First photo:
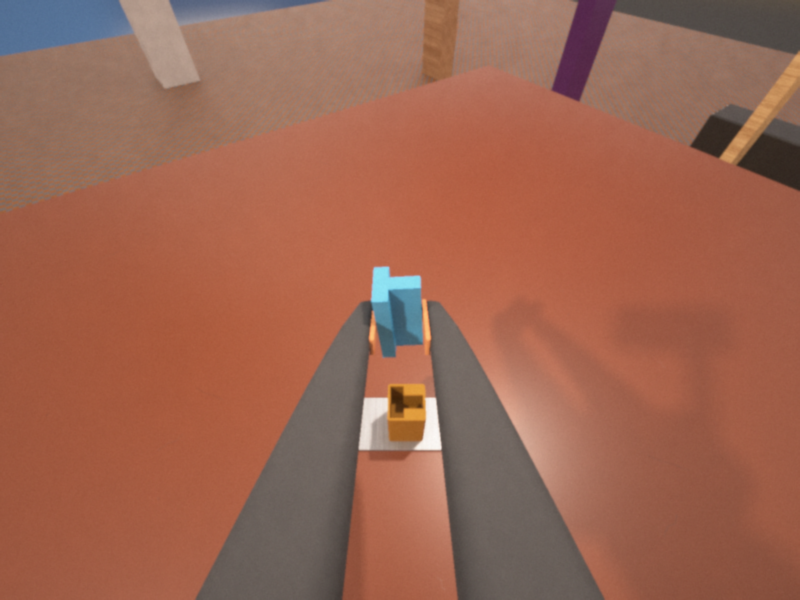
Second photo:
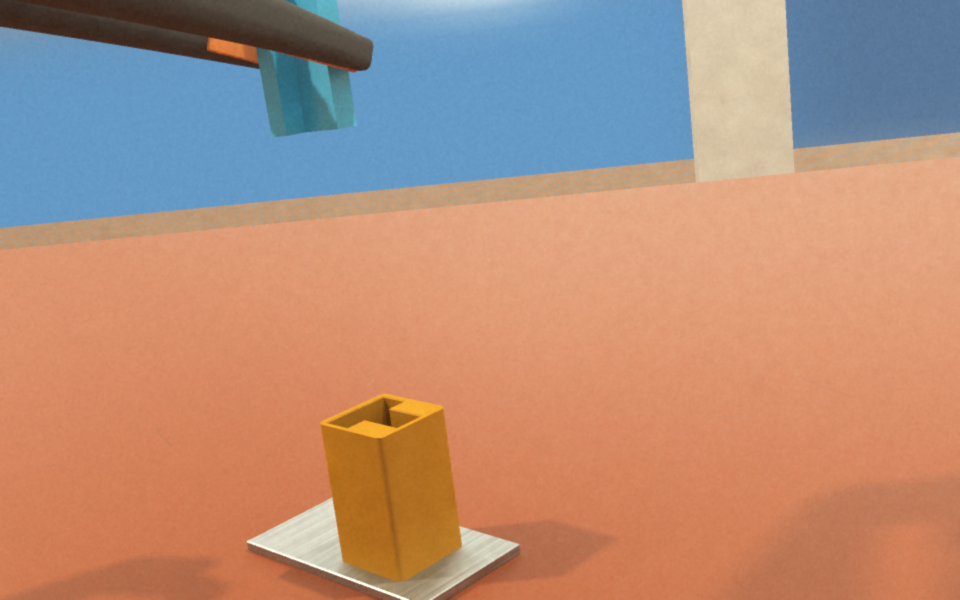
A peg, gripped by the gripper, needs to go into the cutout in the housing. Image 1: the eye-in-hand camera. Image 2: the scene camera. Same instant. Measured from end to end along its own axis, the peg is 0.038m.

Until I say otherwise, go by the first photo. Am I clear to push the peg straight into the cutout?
No. Tilt the peg's upper end 4° right and 2° to the near side, pivoting on its leading end. Shift the peg 2.7 mm right and 2.7 mm to the far side. Then slide it straight in.
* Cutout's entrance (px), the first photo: (406, 401)
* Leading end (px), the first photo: (403, 340)
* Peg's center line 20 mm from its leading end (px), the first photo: (400, 313)
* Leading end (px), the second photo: (323, 129)
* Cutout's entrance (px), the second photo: (381, 415)
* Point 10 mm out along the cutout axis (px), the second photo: (376, 379)
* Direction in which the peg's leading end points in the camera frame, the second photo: [0.15, 0.97, 0.19]
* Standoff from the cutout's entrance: 77.1 mm
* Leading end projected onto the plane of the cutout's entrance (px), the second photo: (367, 416)
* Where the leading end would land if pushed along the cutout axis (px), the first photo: (402, 405)

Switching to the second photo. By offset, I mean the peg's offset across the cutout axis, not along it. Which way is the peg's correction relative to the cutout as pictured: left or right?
Right

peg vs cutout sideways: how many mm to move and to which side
3.8 mm, right
